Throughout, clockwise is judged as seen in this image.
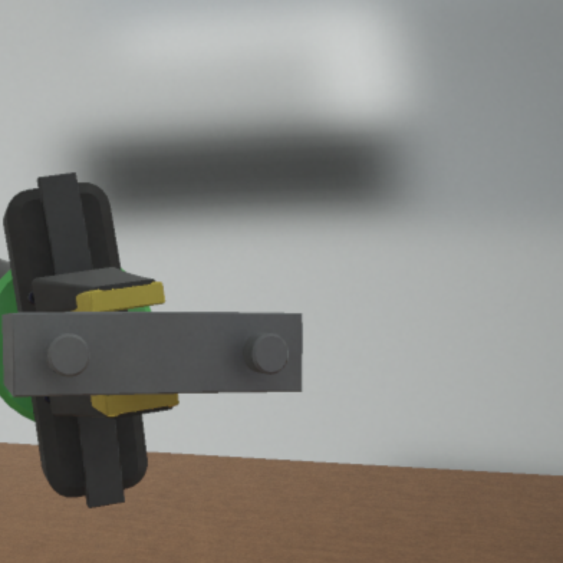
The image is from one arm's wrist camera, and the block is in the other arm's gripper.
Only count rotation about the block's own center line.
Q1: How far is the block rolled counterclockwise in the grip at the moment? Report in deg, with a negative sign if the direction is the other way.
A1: -8

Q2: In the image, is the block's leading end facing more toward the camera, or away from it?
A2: toward

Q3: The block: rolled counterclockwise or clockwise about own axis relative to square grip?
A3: clockwise
